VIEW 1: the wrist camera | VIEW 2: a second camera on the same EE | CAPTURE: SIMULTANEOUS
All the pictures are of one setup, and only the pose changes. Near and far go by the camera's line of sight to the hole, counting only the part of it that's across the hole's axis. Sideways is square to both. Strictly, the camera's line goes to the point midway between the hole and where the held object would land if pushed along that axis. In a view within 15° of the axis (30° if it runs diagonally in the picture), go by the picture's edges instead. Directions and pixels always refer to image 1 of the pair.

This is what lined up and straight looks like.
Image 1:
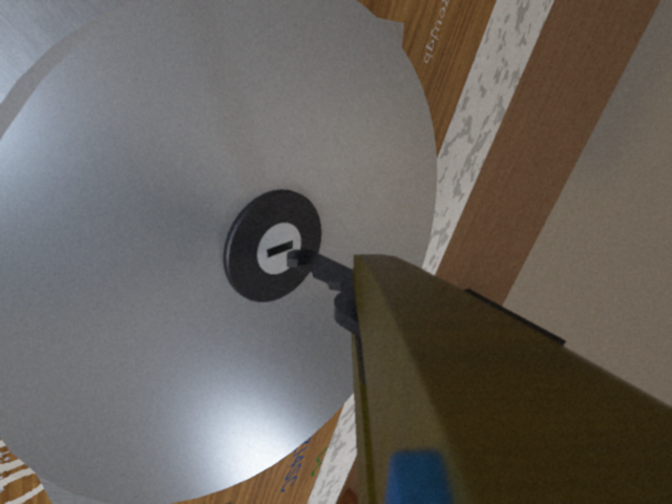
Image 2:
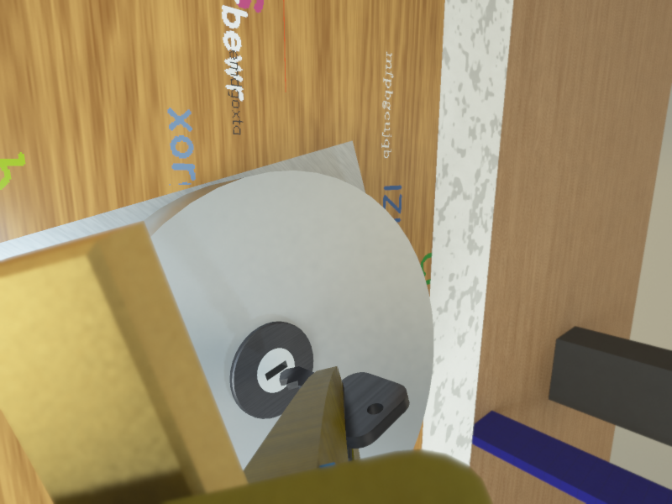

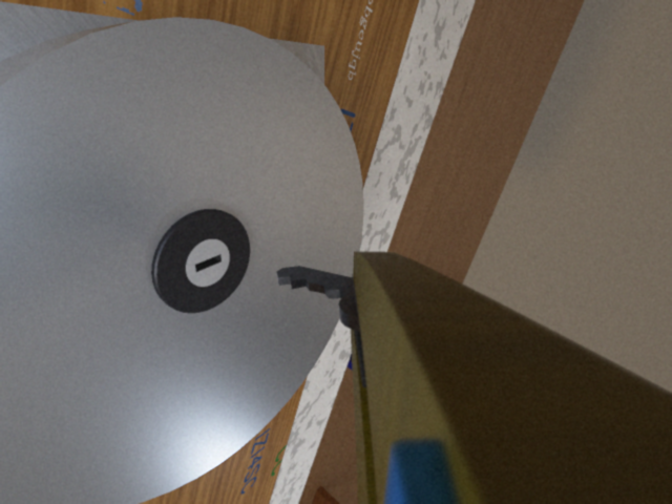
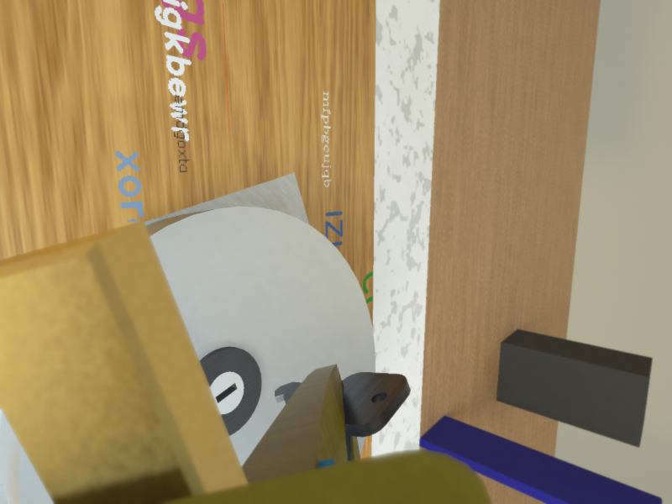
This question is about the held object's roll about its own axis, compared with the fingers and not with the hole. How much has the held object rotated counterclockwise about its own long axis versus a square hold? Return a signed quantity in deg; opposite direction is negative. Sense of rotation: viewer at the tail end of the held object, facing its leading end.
-1

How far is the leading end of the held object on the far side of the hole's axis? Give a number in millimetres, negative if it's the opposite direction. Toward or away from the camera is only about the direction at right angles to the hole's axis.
0.5

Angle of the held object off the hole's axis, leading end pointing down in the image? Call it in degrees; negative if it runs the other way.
7
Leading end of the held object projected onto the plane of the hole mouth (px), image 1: (219, 246)
